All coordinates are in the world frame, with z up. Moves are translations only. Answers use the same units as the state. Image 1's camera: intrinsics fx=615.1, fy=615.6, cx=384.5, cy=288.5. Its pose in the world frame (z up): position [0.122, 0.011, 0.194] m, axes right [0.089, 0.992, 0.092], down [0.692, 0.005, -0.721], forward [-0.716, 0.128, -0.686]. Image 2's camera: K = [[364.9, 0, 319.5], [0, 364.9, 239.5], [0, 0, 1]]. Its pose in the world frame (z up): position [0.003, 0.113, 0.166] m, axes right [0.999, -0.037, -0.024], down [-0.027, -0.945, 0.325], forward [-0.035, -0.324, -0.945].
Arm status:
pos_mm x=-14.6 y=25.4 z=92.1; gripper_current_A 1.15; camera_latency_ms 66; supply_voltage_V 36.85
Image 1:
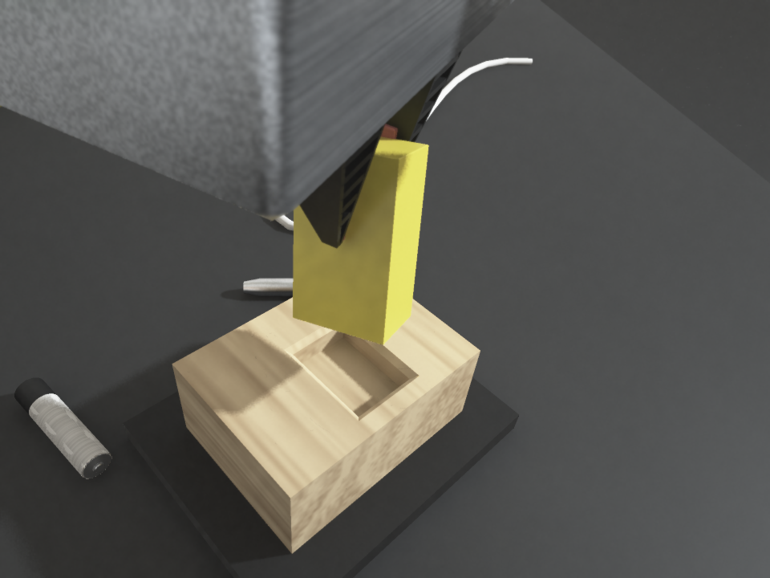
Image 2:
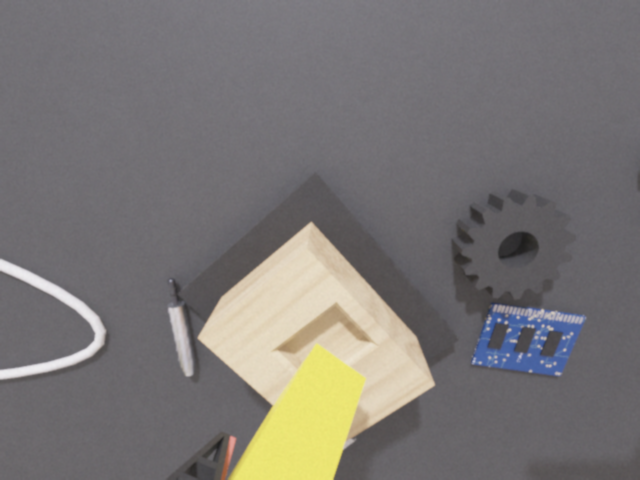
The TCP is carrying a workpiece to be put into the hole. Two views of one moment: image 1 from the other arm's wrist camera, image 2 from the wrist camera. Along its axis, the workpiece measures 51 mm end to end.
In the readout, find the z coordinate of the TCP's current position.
92.1 mm
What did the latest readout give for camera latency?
66 ms
